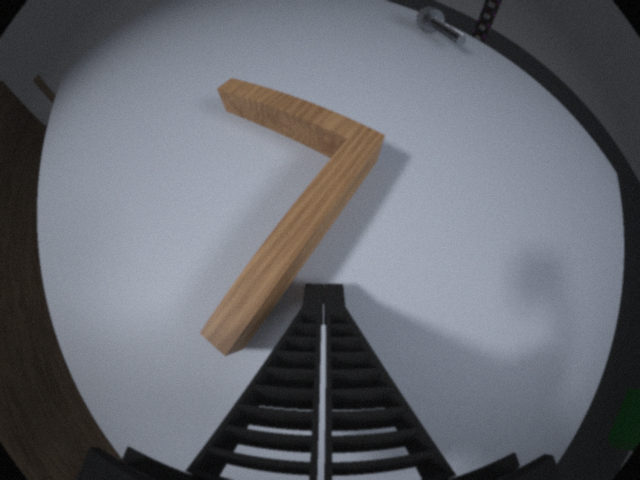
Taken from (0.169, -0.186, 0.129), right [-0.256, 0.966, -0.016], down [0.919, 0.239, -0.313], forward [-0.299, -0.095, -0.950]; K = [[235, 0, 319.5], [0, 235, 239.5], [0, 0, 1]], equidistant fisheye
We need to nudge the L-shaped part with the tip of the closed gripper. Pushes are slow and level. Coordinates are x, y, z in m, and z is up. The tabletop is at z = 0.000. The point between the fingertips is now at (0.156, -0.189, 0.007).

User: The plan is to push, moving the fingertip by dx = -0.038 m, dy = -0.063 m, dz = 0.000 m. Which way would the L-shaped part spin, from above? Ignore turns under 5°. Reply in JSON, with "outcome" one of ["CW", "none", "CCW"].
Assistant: {"outcome": "CW"}
